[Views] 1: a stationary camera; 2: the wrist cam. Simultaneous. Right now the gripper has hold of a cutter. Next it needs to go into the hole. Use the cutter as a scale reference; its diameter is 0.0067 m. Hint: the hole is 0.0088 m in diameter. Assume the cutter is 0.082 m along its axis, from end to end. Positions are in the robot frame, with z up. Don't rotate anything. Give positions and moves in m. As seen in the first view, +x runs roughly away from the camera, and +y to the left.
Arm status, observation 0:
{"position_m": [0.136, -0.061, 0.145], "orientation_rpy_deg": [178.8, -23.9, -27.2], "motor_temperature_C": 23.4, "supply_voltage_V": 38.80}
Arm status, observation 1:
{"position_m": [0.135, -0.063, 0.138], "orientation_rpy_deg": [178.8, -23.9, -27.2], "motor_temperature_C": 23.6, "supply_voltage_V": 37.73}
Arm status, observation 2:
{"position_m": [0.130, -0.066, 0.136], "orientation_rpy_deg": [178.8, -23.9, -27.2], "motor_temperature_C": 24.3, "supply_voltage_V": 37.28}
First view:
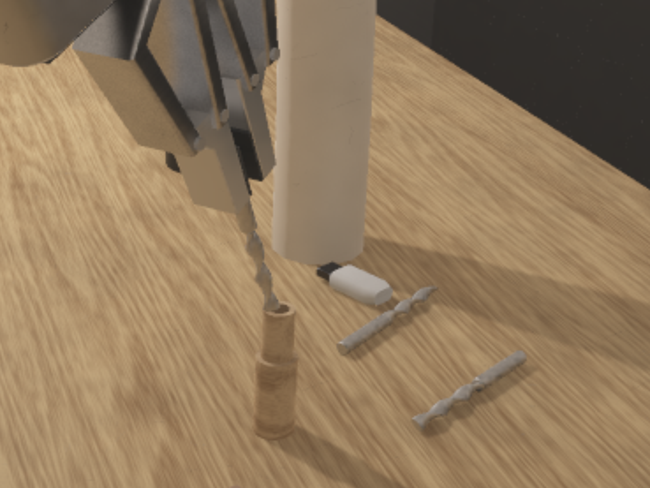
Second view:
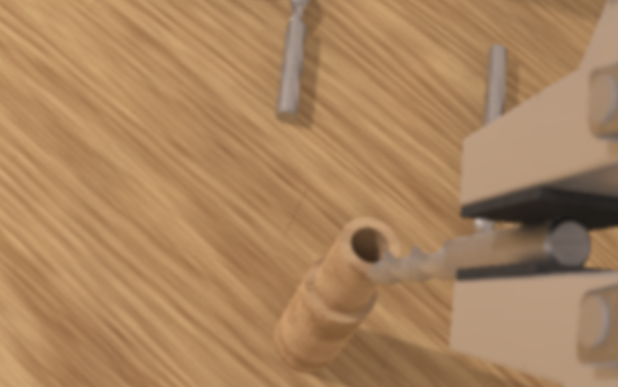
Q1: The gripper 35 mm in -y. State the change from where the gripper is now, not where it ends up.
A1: [0.000, -0.035, 0.000]
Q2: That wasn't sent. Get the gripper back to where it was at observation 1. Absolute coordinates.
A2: [0.135, -0.063, 0.138]
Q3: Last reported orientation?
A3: [178.8, -23.9, -27.2]
